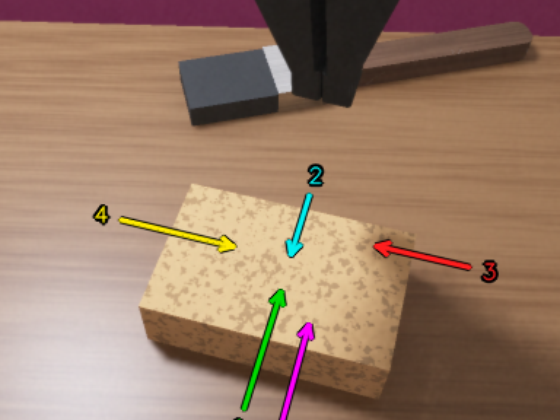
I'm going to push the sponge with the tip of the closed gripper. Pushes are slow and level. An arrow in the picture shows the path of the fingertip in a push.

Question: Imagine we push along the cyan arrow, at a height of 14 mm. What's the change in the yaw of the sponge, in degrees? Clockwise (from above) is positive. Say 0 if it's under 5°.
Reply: 0

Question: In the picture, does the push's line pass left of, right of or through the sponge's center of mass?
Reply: Through it

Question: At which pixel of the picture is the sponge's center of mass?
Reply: (281, 286)

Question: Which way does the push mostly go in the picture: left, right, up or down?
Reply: down

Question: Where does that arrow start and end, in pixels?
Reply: From (309, 195) to (291, 254)
